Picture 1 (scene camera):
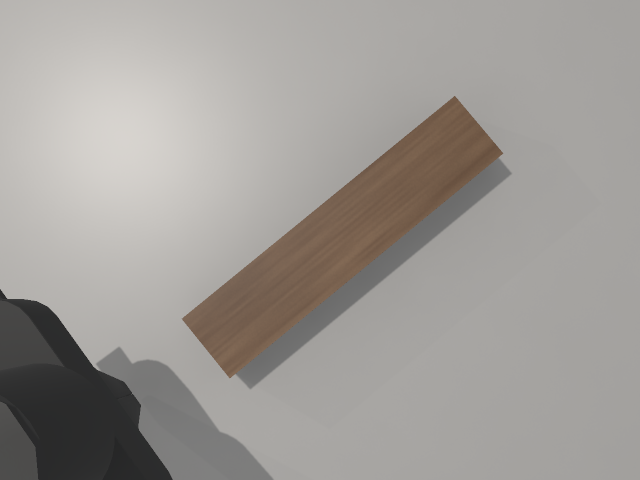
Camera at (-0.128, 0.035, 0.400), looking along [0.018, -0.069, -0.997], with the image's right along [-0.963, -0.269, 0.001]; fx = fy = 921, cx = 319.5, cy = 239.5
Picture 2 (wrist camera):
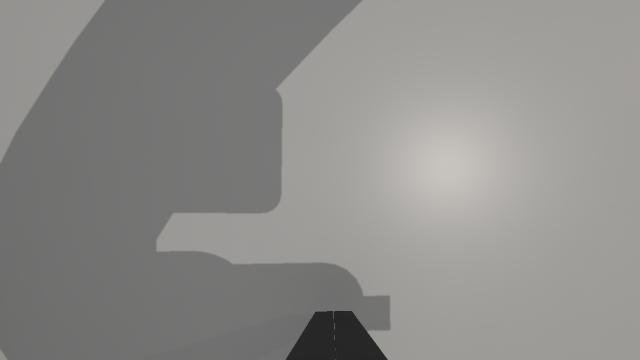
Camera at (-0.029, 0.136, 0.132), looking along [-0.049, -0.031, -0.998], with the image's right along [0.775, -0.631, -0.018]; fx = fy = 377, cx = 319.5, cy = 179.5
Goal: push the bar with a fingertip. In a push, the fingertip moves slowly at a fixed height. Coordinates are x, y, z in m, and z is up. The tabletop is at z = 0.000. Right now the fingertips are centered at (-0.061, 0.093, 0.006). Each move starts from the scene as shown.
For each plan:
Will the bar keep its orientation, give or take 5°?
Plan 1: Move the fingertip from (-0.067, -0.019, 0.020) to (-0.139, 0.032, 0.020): No.
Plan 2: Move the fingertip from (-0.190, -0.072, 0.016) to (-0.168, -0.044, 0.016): Yes.
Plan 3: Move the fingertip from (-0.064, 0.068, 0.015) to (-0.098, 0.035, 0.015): Yes.
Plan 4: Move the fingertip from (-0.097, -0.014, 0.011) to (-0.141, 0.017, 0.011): No.
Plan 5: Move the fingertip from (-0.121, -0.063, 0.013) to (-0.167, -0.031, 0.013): No.
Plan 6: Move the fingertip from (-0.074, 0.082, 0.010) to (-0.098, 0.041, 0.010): Yes.
